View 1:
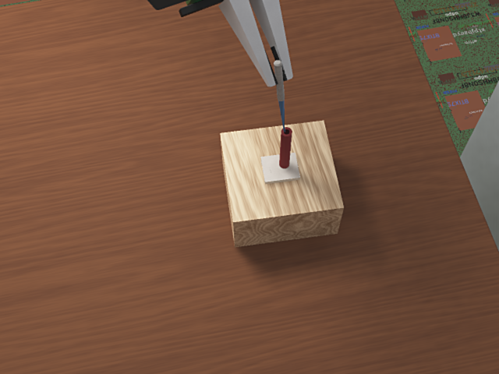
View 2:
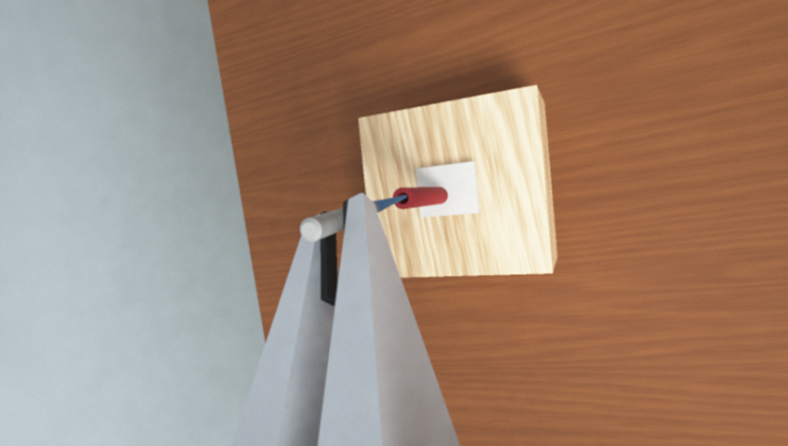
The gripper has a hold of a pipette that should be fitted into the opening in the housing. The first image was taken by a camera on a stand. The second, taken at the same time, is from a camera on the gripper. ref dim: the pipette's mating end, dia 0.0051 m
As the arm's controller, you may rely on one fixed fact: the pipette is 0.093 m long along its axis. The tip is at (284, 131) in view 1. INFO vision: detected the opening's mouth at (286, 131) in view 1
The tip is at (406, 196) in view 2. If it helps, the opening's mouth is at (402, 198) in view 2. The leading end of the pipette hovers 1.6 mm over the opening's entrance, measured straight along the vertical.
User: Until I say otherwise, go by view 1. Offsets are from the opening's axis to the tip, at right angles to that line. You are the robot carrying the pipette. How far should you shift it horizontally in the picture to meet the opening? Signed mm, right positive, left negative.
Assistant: +2.1 mm
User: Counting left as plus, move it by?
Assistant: -2.1 mm
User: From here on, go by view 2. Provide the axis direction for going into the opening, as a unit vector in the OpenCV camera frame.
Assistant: [0.38, -0.08, 0.92]
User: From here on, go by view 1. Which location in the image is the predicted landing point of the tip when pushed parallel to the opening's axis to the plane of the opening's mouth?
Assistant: (284, 132)
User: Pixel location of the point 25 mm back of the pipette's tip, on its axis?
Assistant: (282, 114)
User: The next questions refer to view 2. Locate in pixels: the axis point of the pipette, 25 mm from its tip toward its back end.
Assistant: (389, 202)
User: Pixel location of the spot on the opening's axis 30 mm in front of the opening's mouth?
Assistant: (375, 200)
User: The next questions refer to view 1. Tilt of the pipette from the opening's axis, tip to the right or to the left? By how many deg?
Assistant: 6 degrees right
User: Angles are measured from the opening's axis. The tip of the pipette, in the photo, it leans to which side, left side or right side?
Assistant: right
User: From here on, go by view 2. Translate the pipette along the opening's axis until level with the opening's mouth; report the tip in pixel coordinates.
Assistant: (407, 196)
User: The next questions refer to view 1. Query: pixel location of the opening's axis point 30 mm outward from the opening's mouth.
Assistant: (288, 113)
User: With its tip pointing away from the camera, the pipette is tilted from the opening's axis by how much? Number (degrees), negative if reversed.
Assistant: -3
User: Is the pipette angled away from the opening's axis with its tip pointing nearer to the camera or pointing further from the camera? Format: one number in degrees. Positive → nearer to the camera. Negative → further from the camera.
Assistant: 3
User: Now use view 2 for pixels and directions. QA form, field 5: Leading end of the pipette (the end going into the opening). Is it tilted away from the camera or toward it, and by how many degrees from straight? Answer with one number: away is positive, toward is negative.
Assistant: 5°
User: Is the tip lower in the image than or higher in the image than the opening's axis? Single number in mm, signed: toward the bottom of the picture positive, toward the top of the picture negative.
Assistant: -0.8
